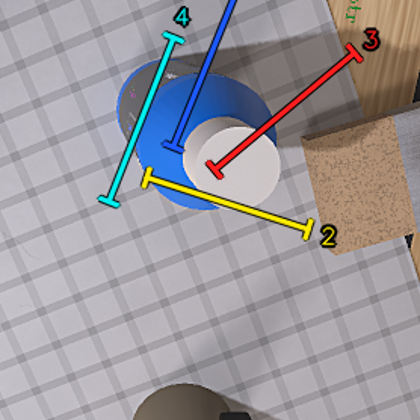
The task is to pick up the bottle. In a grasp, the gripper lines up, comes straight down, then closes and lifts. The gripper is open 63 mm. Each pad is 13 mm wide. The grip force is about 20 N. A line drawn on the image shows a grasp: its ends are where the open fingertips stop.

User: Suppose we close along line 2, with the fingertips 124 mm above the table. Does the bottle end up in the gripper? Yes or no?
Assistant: No
